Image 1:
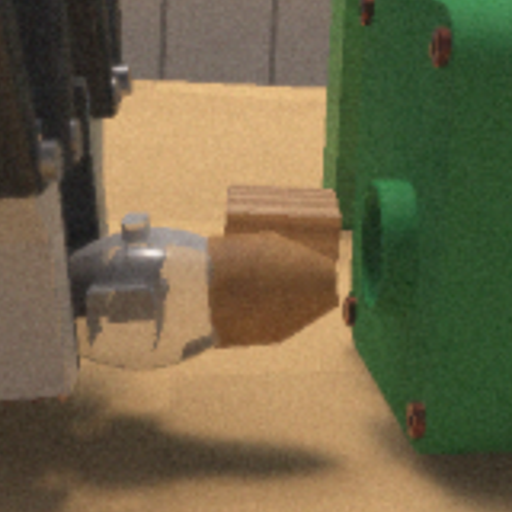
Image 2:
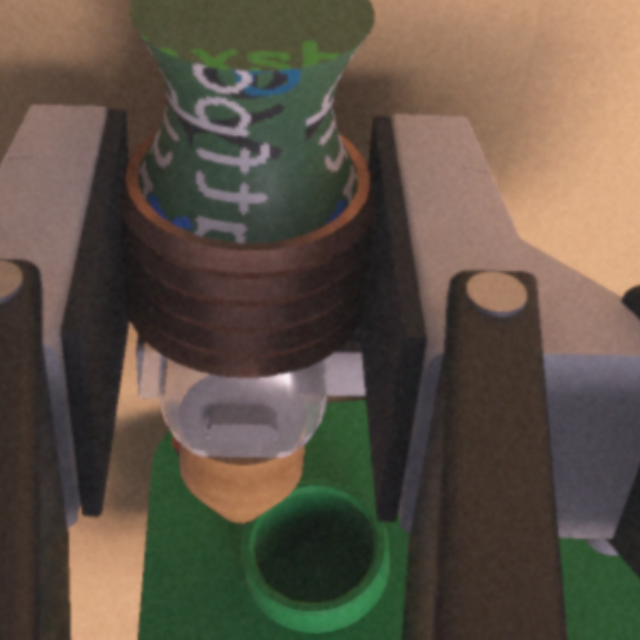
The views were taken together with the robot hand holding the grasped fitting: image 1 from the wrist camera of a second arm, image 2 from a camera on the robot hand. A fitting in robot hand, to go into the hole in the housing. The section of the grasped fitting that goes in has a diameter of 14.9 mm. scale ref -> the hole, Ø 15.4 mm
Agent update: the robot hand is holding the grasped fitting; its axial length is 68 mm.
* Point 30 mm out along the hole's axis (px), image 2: (292, 403)
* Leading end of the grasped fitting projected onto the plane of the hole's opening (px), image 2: (245, 526)
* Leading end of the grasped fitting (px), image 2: (240, 502)
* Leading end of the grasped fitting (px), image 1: (337, 283)
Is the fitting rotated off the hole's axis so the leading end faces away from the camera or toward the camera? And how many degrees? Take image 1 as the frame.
Toward, 9°
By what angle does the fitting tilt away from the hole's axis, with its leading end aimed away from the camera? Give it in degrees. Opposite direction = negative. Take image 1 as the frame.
-9
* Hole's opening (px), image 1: (371, 248)
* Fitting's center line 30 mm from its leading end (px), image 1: (103, 300)
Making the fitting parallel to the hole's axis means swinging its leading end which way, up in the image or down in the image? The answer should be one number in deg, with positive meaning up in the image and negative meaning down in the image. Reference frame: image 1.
-5
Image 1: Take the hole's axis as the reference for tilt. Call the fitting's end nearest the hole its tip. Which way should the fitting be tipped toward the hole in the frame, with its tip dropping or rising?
dropping
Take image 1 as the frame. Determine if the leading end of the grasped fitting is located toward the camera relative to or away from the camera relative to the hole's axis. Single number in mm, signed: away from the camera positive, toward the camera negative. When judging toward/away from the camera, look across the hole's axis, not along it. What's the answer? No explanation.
-7.7
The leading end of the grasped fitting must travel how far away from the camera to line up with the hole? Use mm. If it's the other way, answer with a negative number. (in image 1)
+7.7
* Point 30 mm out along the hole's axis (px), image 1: (146, 244)
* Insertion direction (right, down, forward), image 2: [0.10, 0.71, 0.70]
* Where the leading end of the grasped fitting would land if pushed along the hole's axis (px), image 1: (380, 284)
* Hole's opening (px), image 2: (313, 543)
